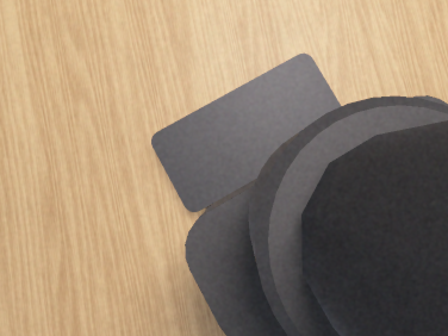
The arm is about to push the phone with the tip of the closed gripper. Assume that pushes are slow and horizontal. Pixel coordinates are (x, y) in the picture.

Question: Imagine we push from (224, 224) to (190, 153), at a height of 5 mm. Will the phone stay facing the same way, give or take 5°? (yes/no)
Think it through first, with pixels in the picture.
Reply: In the picture, it goes mostly up.
The center of mass is at (249, 131).
The push's line passes left of the center of mass.
Pushing up, left of the center of mass, turns it clockwise.
Answer: no
